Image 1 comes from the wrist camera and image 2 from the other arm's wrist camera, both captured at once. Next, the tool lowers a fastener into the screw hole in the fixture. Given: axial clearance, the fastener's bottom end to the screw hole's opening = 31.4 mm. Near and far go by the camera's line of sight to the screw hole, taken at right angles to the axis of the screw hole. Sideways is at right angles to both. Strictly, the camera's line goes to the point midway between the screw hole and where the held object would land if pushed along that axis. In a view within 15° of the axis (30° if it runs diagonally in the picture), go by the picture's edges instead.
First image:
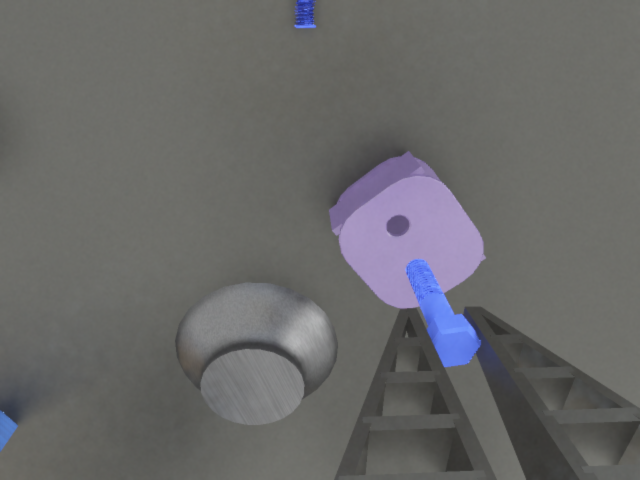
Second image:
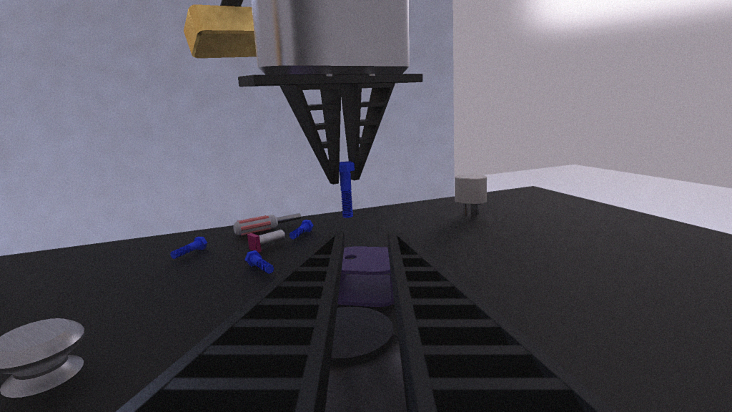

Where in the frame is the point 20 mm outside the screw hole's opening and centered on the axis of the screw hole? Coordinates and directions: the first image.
(409, 251)
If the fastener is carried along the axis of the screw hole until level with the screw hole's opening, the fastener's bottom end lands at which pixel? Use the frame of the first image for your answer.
(398, 227)
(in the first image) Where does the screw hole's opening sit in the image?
(398, 226)
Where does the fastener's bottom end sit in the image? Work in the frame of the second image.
(347, 216)
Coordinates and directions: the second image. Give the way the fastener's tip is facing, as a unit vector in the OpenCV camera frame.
[0.05, 0.97, 0.23]
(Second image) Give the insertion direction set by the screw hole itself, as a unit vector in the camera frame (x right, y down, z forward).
[0.06, 0.97, 0.24]
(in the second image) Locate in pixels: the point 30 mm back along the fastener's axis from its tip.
(345, 175)
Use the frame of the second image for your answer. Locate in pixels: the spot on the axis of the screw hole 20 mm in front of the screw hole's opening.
(348, 231)
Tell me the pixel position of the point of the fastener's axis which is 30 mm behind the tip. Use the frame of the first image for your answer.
(443, 325)
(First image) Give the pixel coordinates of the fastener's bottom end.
(417, 268)
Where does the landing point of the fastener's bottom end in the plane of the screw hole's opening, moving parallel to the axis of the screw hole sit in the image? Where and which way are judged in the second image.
(350, 256)
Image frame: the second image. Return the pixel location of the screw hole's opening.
(350, 256)
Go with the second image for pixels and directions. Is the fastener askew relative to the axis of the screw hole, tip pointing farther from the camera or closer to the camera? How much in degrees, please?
0°
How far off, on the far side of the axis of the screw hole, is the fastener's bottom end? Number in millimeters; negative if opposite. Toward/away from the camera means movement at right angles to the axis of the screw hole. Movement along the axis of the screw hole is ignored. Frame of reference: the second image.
0
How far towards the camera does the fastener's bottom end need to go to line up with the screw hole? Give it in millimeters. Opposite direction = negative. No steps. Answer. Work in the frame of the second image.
0
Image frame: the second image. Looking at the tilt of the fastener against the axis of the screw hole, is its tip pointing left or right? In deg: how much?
0°
